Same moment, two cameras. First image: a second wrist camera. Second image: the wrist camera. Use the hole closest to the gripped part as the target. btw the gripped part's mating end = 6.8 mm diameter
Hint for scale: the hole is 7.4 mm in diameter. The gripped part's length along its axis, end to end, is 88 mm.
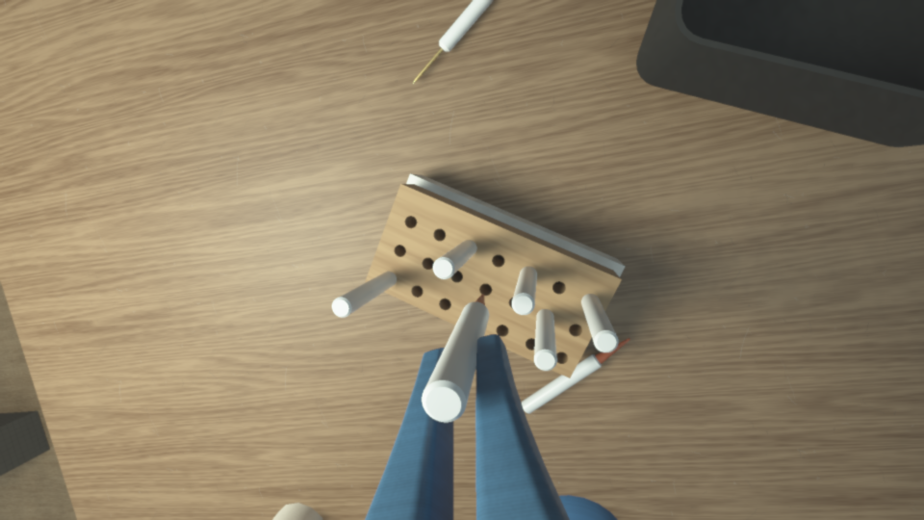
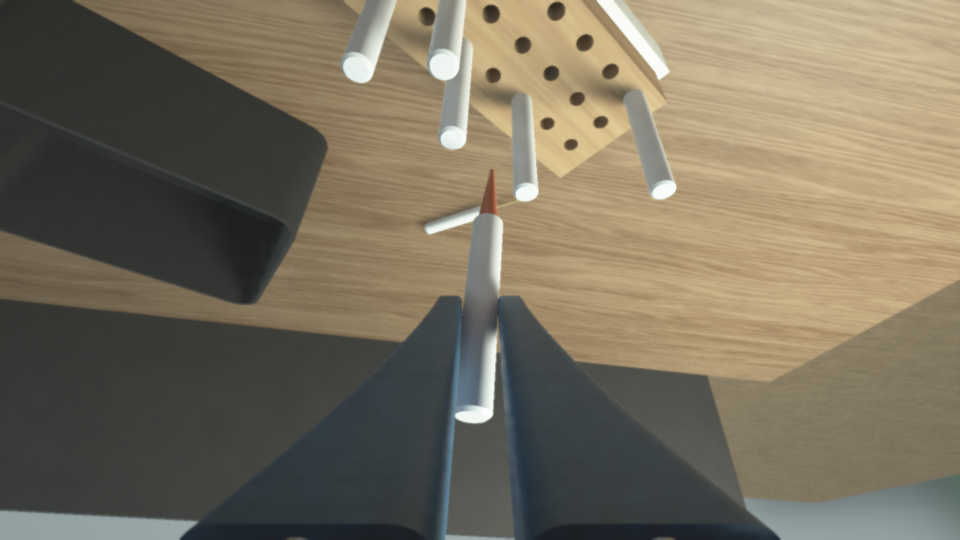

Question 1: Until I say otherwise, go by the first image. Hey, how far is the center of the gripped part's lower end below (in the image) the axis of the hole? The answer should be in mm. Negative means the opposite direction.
+2.9
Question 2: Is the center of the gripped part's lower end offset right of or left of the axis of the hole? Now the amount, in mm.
0.6 mm right
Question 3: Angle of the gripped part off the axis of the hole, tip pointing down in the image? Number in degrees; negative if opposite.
0
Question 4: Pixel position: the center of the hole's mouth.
[498, 260]
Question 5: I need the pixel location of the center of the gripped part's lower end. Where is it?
[482, 295]
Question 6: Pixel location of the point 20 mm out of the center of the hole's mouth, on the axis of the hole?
[494, 267]
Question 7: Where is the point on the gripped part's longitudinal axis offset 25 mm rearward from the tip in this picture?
[476, 313]
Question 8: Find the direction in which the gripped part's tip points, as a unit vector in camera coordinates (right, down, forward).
[0.14, -0.18, 0.97]
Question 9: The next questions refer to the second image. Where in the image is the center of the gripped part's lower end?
[492, 170]
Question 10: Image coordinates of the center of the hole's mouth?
[493, 75]
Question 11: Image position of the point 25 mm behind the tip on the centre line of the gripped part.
[487, 221]
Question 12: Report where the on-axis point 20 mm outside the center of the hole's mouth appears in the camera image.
[492, 101]
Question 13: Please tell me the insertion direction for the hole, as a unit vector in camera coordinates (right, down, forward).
[0.03, -0.80, 0.59]
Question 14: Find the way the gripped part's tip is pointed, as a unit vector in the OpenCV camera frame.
[0.07, -0.79, 0.61]
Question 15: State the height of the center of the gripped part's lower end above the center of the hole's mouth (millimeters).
67.3
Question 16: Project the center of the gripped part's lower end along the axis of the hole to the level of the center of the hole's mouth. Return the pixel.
[494, 69]
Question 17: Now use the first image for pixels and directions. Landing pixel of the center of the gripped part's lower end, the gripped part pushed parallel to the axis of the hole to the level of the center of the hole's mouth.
[499, 265]
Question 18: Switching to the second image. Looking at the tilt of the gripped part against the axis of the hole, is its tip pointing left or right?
right
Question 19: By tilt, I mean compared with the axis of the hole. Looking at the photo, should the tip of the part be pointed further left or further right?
It should be pointed further left.
